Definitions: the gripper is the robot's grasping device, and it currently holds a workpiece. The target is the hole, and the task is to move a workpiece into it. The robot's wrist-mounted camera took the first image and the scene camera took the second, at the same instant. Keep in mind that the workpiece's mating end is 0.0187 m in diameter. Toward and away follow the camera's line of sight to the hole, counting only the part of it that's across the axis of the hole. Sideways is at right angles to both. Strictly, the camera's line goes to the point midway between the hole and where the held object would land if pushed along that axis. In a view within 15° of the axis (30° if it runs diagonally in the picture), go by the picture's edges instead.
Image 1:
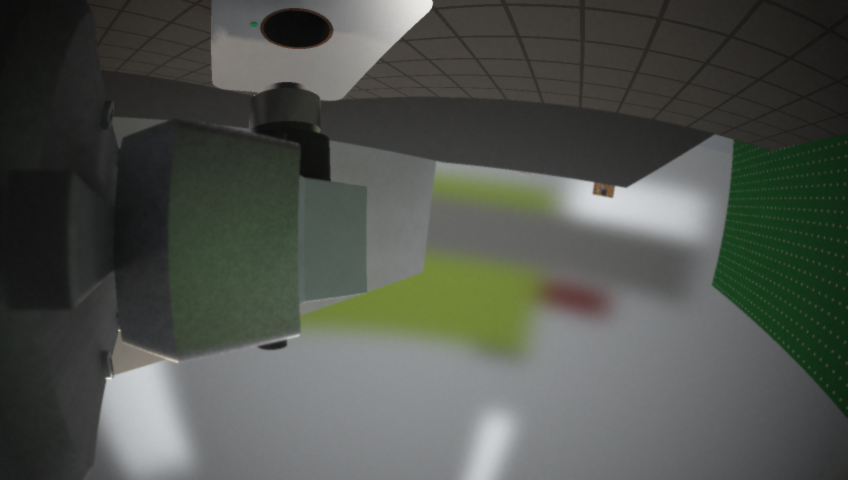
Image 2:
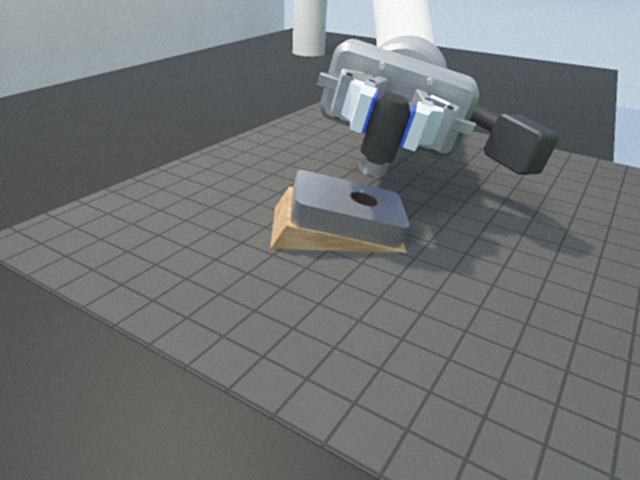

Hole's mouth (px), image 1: (296, 30)
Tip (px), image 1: (285, 91)
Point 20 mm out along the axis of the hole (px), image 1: (287, 91)
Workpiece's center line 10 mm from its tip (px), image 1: (284, 127)
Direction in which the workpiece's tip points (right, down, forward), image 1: [-0.06, -1.00, -0.07]
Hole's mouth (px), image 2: (363, 199)
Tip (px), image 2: (371, 172)
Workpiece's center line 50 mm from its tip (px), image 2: (395, 101)
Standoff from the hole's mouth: 19.6 mm
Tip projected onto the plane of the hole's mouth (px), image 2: (362, 198)
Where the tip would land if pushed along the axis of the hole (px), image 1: (294, 31)

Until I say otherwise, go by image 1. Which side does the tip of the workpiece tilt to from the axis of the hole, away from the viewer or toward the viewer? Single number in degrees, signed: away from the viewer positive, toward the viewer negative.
-2

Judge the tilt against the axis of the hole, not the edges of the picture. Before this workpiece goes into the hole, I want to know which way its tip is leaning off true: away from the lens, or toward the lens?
Toward the lens

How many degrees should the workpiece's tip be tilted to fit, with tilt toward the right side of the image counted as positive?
5°

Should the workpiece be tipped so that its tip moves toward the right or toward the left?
Its tip should move toward the right.
